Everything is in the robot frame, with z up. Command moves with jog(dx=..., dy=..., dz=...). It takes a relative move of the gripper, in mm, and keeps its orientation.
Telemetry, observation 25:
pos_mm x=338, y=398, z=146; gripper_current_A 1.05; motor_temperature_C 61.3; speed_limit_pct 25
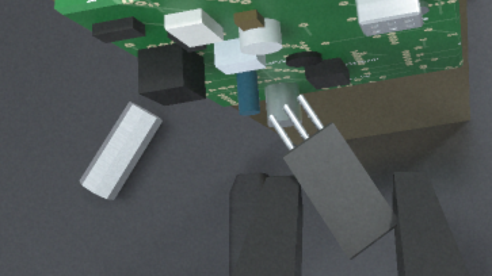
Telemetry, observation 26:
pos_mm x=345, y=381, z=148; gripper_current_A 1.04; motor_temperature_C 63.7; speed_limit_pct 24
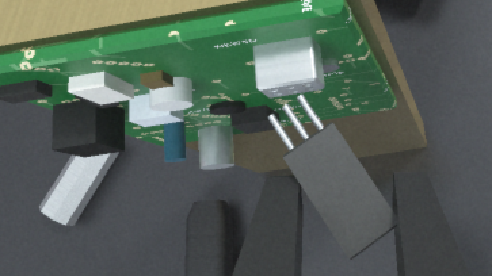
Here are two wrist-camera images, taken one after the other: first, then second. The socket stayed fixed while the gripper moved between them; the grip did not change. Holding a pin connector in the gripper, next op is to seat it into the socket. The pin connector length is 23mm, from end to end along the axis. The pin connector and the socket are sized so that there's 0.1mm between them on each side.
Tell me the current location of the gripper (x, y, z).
x=345, y=381, z=148
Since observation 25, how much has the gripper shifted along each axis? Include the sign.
x=7, y=-17, z=2
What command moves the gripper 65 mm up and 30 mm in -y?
jog(dx=0, dy=-30, dz=65)
